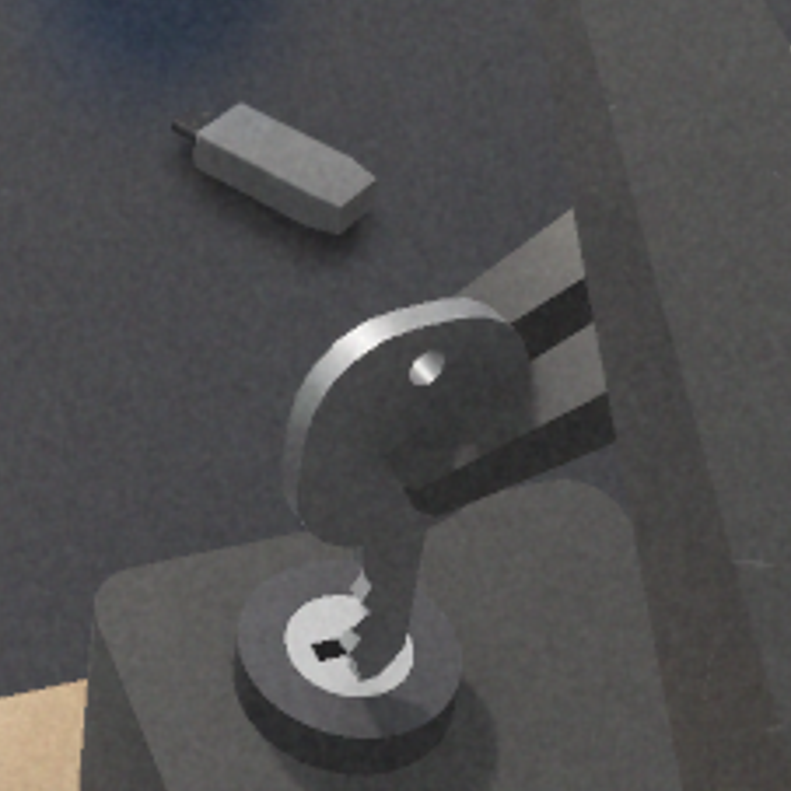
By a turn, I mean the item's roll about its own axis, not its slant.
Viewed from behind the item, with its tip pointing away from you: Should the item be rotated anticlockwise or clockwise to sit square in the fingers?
clockwise
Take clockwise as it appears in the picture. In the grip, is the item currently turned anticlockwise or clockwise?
anticlockwise
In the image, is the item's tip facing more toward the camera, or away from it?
away
